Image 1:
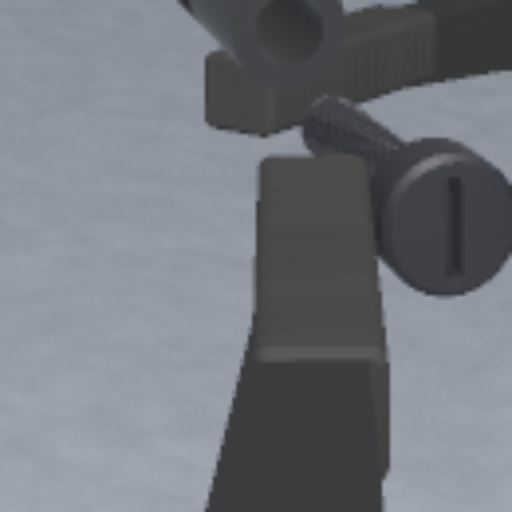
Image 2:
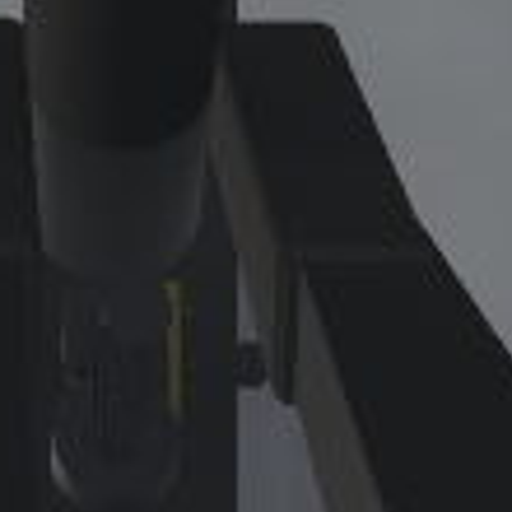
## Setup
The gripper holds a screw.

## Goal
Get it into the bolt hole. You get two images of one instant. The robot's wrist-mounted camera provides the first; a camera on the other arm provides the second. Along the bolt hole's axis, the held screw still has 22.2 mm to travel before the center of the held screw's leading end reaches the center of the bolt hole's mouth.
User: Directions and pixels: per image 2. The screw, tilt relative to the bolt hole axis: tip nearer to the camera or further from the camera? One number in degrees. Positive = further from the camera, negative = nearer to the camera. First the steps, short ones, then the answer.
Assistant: Tip at (136, 307)
20 mm back along its center line: (118, 419)
If it were straight, that would be at (129, 417)
The difference has a component of 3.2 px nearer to the camera
At about 13.41 px/mm, that's 3.2 / 13.41 = 0.2 mm
Its tail end leans asin(0.2 / 20) = 1° that way, so its tip points further from the camera
Answer: 1
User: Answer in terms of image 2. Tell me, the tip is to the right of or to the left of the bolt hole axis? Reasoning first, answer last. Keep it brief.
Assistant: Tip at (136, 307), bolt hole at (113, 200)
Gap along the axis ≈ 22.2 mm
Pushed straight in, it lands at (147, 159)
Its miss has a component of 31.2 px to the right
Scale that way ≈ 16.69 px/mm
Offset = 31.2 / 16.69 = 1.9 mm
Answer: Right
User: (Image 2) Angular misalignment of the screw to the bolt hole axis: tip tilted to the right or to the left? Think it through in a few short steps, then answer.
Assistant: Tip at (136, 307)
20 mm back along its center line: (118, 419)
If it were straight, that would be at (129, 417)
The difference has a component of 10.5 px to the left
At about 13.7 px/mm, that's 10.5 / 13.7 = 0.8 mm
Its tail end leans asin(0.8 / 20) = 2° that way, so its tip points to the right
Answer: Right
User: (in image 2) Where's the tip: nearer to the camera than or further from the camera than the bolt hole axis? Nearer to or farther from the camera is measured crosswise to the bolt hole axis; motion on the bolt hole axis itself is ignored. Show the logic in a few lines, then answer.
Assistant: Image 2: tip at (136, 307), bolt hole at (113, 200)
Image 1: tip at (330, 125), bolt hole at (289, 30)
Let g be the gap along the axis, d the offset away from image 2's camera, and s the offset to the right in image 2
s ≈ 1.9 mm
In image 2 it looks 6.9 mm out along the axis: 0.42 g - 0.91 d + 0.01 s = 6.9
In image 1 it looks 3.3 mm across the axis (down is positive): 0.73 d + 0.69 s = 3.3
Solving: g = 22.3 mm, d = 2.7 mm
Answer: Further
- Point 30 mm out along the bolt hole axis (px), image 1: (395, 125)
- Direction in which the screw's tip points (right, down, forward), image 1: [-0.26, -0.06, 0.96]
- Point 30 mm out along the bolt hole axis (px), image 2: (104, 390)
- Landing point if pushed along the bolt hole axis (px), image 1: (259, 55)
